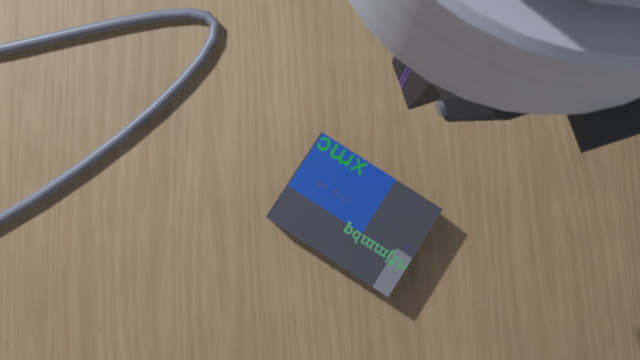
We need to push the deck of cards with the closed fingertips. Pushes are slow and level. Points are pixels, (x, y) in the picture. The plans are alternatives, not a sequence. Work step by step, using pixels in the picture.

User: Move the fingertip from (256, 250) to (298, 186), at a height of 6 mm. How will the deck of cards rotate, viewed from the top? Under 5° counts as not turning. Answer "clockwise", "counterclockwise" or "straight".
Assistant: Center of mass: (353, 213)
Looking along the push, its line passes 36 mm left of the center of mass.
Pushing on the left turns it clockwise.
Answer: clockwise

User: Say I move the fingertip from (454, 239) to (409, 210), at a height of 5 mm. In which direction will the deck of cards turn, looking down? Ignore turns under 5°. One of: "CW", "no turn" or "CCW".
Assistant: Center of mass: (353, 213)
Looking along the push, its line passes 20 mm right of the center of mass.
Pushing on the right turns it counterclockwise.
Answer: CCW

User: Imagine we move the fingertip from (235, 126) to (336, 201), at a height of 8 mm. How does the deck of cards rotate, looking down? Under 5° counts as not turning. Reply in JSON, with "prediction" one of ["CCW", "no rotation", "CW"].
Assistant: Center of mass: (353, 213)
The line of the push goes through the center of mass.
That leaves almost no lever to turn it.
Answer: {"prediction": "no rotation"}

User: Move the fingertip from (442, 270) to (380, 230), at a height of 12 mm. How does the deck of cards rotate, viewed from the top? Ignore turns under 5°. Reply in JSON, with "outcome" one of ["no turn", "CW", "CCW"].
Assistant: Center of mass: (353, 213)
The line of the push goes through the center of mass.
That leaves almost no lever to turn it.
Answer: {"outcome": "no turn"}

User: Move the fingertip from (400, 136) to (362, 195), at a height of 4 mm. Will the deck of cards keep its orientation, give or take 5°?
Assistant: Center of mass: (353, 213)
Looking along the push, its line passes 1 mm right of the center of mass.
That leaves almost no lever to turn it.
Answer: Yes.

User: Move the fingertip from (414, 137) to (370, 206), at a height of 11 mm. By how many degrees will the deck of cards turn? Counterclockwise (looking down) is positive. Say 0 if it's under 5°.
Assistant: Center of mass: (353, 213)
Looking along the push, its line passes 6 mm left of the center of mass.
Pushing on the left turns it clockwise.
Answer: -18

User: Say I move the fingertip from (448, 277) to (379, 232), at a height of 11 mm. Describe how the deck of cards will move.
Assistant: Center of mass: (353, 213)
Looking along the push, its line passes 1 mm left of the center of mass.
That leaves almost no lever to turn it.
Answer: It slides along with almost no turn.

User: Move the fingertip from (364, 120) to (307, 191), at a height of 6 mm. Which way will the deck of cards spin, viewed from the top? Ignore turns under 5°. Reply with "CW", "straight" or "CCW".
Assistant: Center of mass: (353, 213)
Looking along the push, its line passes 29 mm right of the center of mass.
Pushing on the right turns it counterclockwise.
Answer: CCW
